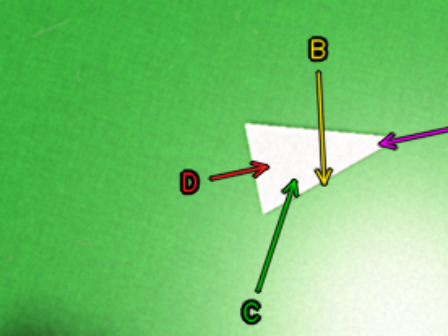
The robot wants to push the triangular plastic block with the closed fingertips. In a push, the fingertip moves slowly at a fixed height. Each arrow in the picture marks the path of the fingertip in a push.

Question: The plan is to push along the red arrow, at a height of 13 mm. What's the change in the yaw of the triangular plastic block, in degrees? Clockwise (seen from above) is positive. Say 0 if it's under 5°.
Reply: 0
